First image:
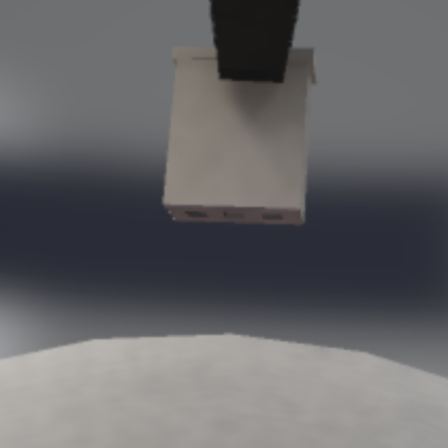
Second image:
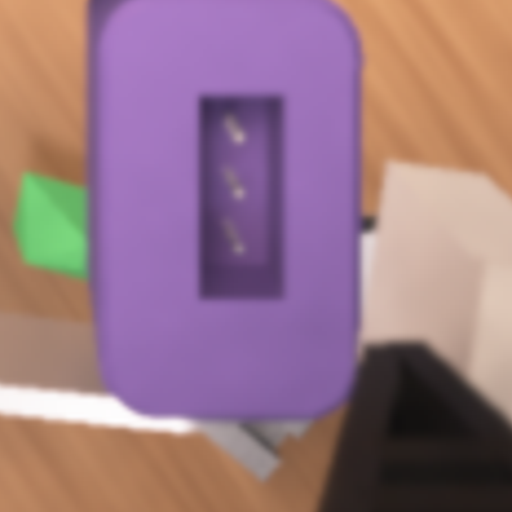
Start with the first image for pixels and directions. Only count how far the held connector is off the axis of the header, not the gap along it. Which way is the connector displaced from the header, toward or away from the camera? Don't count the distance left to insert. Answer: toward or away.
away
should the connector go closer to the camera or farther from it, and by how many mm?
closer to the camera, 11.1 mm
